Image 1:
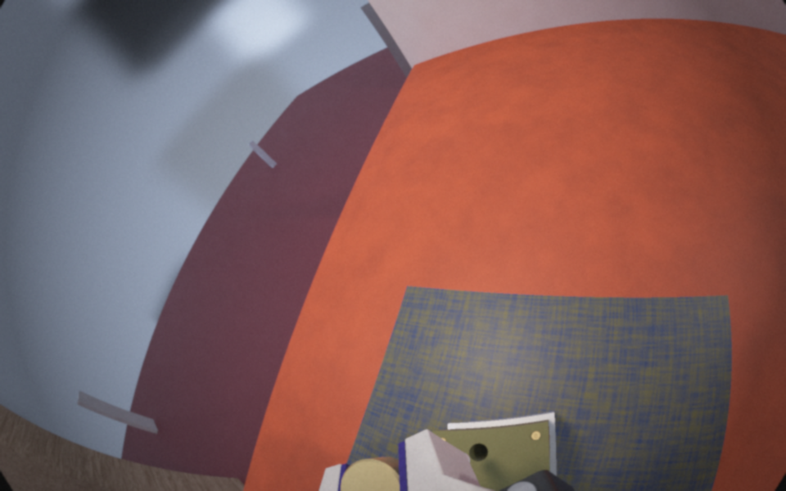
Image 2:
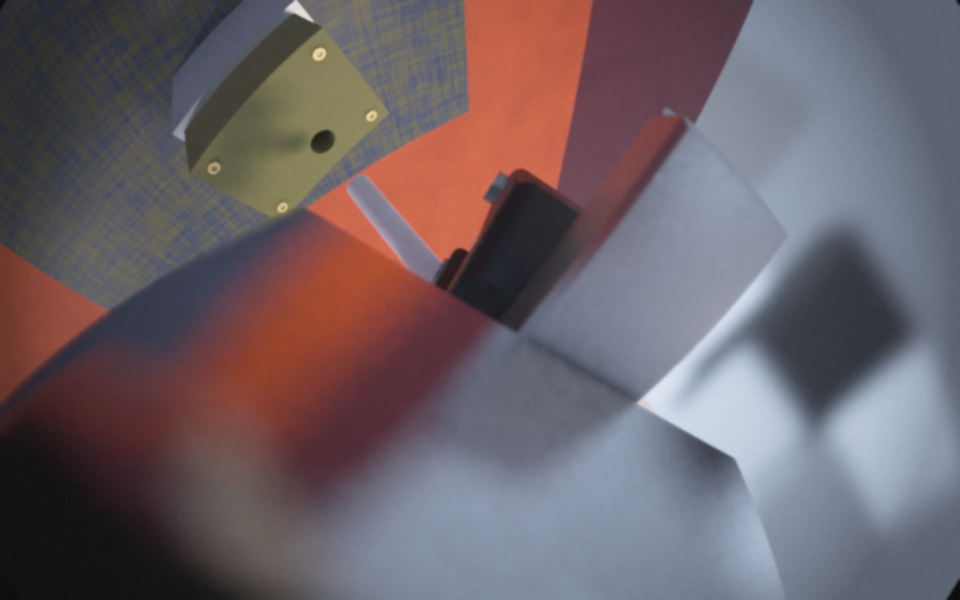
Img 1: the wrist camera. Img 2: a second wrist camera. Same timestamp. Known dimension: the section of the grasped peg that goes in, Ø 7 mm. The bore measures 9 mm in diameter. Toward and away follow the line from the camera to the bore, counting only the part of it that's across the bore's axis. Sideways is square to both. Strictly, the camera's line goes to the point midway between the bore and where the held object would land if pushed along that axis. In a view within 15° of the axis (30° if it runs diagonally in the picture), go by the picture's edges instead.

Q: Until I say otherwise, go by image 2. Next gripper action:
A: It's lined up and straight, so guide it straight in.
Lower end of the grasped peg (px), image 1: (460, 460)
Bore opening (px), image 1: (478, 452)
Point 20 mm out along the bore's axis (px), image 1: (465, 458)
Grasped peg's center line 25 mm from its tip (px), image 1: (434, 471)
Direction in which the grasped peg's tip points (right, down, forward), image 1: [0.50, 0.53, 0.68]
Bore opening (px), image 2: (323, 141)
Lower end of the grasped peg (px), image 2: (358, 185)
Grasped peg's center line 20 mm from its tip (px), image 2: (394, 230)
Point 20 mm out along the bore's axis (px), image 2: (347, 172)
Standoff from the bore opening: 26.8 mm
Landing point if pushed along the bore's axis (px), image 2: (323, 142)
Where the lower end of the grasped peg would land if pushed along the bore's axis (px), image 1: (478, 452)
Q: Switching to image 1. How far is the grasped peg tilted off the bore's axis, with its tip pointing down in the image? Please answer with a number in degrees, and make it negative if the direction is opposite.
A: 0
